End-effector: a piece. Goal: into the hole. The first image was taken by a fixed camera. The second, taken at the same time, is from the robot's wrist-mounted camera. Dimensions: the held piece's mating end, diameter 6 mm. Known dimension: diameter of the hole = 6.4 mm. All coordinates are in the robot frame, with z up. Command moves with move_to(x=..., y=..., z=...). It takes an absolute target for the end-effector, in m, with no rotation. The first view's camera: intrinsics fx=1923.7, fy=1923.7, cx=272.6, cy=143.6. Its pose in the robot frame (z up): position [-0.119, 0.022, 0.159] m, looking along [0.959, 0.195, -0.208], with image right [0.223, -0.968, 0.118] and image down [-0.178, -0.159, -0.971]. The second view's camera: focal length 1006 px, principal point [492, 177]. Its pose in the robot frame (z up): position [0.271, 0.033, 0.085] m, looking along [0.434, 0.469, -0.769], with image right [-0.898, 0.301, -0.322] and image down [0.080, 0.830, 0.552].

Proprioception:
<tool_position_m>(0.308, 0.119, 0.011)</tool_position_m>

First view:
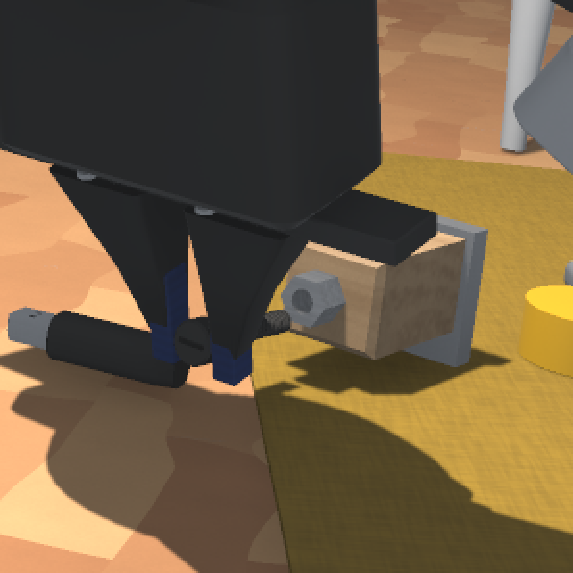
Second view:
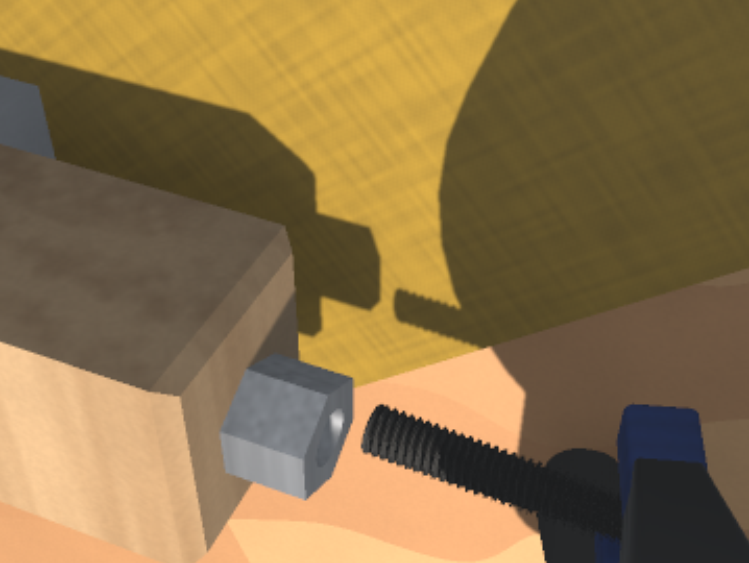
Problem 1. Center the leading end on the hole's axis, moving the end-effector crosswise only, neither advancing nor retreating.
move_to(x=0.307, y=0.116, z=0.016)
